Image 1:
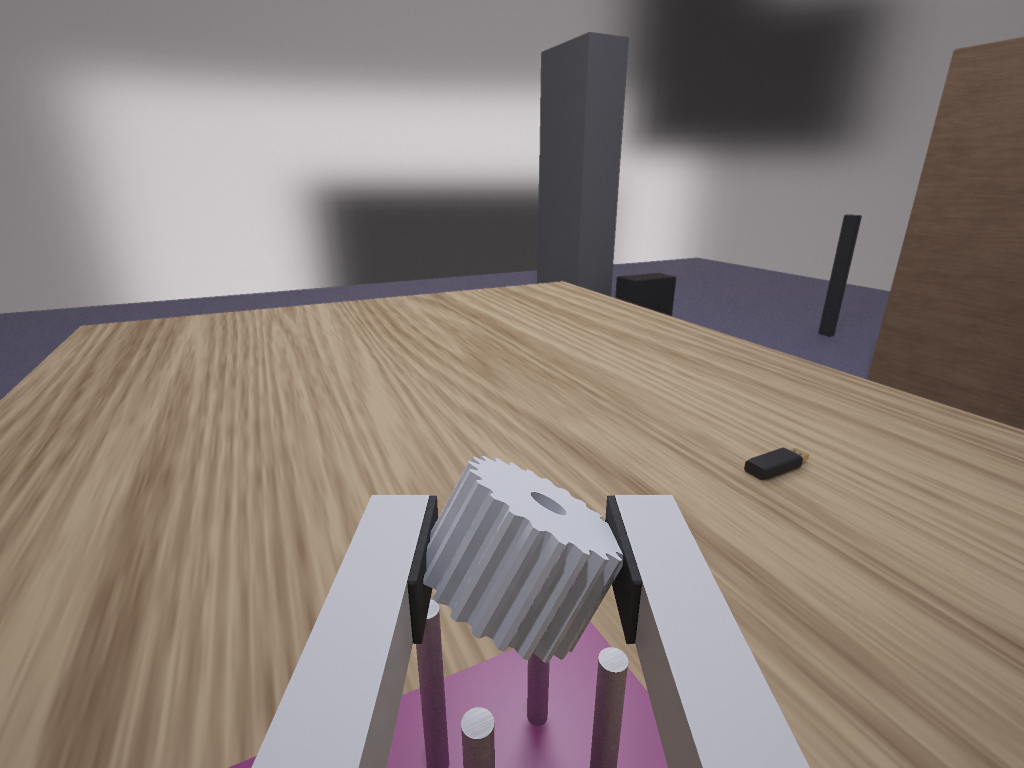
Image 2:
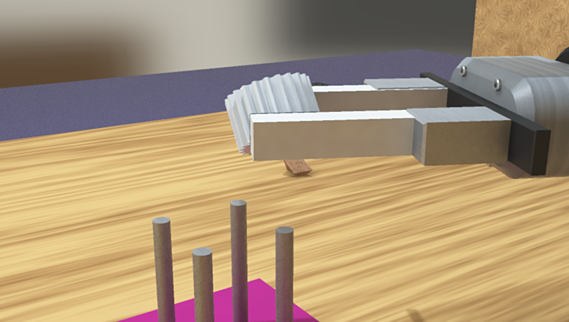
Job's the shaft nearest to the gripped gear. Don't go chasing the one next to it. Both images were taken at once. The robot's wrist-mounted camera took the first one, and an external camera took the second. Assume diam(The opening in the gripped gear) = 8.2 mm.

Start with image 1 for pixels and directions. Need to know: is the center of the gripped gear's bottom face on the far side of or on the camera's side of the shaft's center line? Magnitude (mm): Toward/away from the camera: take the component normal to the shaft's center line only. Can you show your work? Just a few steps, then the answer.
Image 1: bottom at (497, 593), shaft at (477, 722)
Image 2: bottom at (282, 140), shaft at (284, 229)
Let g be the gap along the axis, d the offset away from image 1's camera, and s the offset to the right in image 1
s ≈ 4.9 mm
In image 1 it looks 21.8 mm out along the axis: 0.59 g + 0.81 d - 0.02 s = 21.8
In image 2 it looks 36.0 mm out along the axis: 0.92 g - 0.08 d + 0.38 s = 36.0
Solving: g = 37.1 mm, d = 0.0 mm
So: 0.0 mm
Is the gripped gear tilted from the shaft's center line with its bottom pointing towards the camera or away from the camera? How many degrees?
13° towards
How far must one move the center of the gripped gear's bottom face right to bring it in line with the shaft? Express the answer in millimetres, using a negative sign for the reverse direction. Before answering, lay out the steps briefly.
Bottom at (497, 593), shaft at (477, 722)
Gap along the axis ≈ 37.0 mm
Pushed straight on, it lands at (499, 720)
Its miss has a component of 21.5 px right
Scale that way ≈ 4.38 px/mm
Offset = 21.5 / 4.38 = 4.9 mm
So: -4.9
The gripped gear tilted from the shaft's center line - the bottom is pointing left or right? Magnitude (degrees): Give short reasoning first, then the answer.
Bottom at (497, 593)
20 mm back along its center line: (544, 510)
If it were straight, that would be at (496, 510)
The difference has a component of 49.9 px right
At about 5.13 px/mm, that's 49.9 / 5.13 = 9.7 mm
Its top leans asin(9.7 / 20) = 29° that way, so its bottom points left
So: 29° left
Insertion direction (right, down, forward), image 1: [0.00, 0.93, 0.37]
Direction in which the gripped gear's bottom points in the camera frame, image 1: [-0.47, 0.87, 0.10]
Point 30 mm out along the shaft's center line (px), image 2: (284, 160)
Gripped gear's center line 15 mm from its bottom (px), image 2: (271, 105)
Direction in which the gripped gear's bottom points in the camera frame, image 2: [0.28, 0.94, -0.17]
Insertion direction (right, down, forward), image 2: [0.00, 0.96, 0.29]
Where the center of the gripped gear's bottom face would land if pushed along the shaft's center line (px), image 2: (281, 225)
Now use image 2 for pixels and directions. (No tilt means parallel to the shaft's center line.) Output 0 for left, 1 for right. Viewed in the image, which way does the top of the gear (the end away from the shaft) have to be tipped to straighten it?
1
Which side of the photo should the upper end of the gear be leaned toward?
The right.
